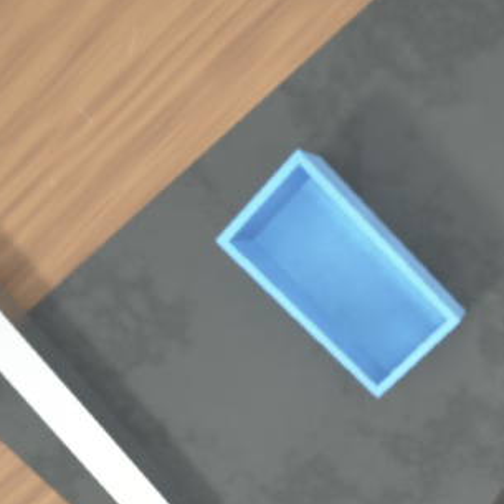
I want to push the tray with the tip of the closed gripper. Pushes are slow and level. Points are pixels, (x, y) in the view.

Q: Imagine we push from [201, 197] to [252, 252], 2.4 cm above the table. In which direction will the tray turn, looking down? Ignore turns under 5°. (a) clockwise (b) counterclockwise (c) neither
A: b
